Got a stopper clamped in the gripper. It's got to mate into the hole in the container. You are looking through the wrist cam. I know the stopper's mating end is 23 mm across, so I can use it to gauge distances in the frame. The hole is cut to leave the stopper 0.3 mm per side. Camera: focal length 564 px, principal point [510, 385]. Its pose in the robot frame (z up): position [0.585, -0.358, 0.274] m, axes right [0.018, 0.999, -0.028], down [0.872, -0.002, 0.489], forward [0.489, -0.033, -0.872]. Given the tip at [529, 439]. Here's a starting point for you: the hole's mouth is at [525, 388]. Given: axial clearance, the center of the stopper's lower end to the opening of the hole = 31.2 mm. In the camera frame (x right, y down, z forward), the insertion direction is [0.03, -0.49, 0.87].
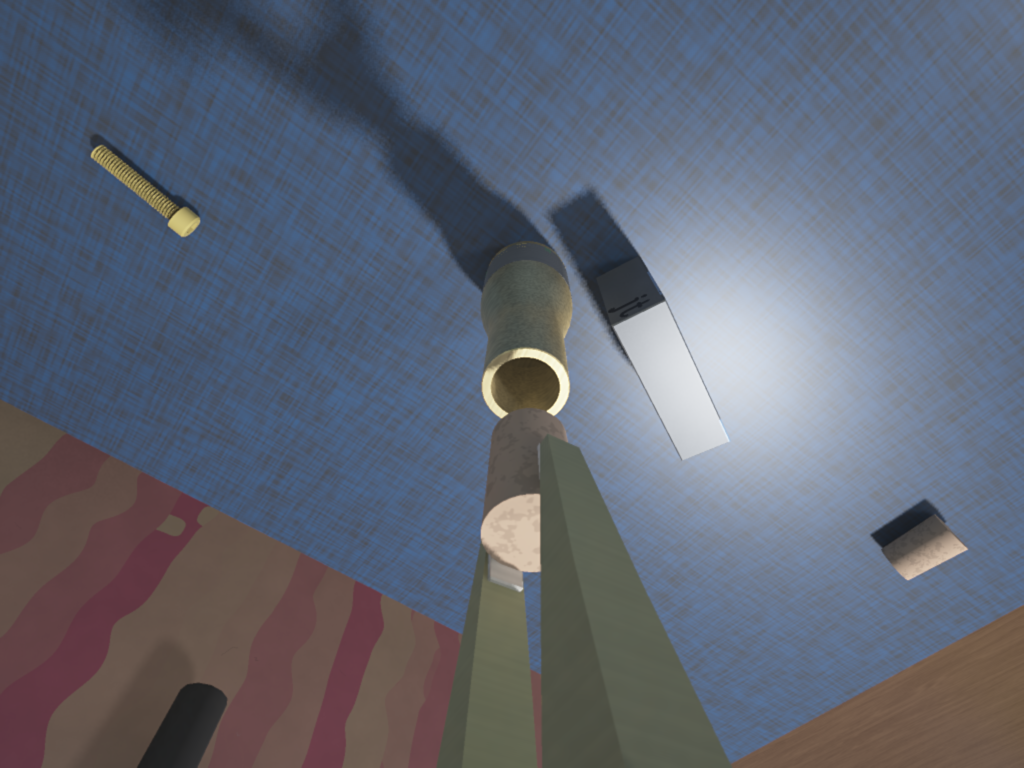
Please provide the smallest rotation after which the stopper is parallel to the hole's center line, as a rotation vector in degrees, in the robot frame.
[2, -1, 0]

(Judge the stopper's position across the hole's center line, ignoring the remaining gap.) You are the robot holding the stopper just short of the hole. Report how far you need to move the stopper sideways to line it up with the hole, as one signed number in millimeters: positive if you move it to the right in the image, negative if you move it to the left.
-1.2 mm

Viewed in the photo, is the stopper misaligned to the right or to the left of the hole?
Right

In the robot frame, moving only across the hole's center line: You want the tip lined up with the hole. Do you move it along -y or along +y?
-y

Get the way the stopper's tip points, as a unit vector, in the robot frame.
[-0.01, -0.03, -1.00]

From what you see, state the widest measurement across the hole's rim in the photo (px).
70

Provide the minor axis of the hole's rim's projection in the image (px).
60

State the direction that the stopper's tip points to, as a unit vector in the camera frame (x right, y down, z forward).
[0.00, -0.50, 0.87]

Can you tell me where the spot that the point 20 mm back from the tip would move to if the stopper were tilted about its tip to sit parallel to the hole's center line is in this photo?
[529, 484]

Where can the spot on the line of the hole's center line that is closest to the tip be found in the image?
[524, 441]

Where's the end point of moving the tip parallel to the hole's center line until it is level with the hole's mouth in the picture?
[529, 386]
